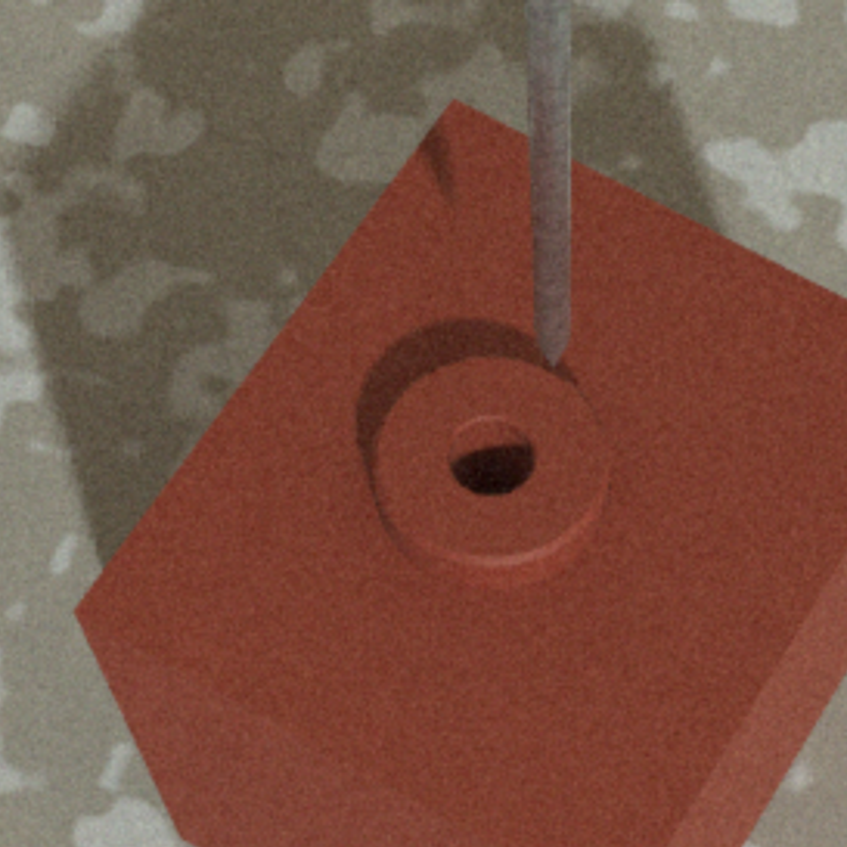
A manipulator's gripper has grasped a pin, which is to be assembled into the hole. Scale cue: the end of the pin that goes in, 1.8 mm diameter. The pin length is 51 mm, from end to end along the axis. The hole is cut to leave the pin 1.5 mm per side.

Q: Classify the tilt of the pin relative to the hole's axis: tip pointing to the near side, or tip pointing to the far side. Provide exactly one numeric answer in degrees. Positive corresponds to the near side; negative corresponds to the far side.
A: -2

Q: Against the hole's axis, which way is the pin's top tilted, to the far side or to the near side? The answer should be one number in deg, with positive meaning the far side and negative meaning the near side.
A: -2
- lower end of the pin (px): (552, 364)
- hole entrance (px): (491, 455)
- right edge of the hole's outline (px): (534, 455)
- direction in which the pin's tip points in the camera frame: [-0.03, 0.27, 0.96]
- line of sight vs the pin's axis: 31 degrees
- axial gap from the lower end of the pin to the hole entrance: 9.1 mm
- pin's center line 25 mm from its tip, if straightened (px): (556, 10)
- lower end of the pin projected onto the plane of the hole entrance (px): (552, 457)
